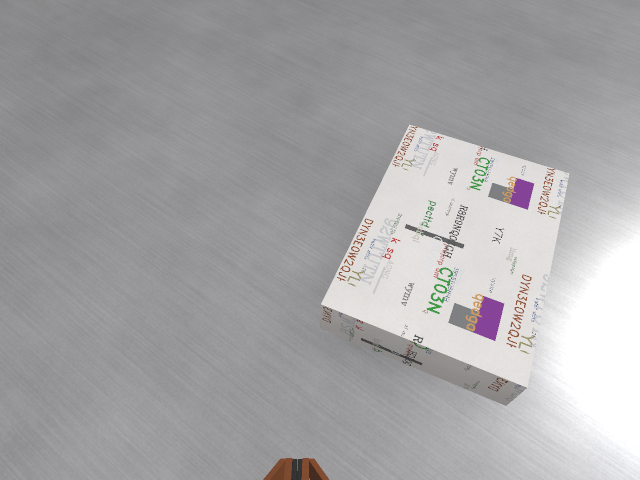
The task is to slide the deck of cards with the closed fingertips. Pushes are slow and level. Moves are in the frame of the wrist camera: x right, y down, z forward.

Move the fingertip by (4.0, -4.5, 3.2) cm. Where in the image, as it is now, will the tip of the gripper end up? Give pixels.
(411, 303)

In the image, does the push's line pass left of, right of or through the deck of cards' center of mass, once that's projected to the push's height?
Through it

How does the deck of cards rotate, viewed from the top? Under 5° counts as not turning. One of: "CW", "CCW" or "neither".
neither
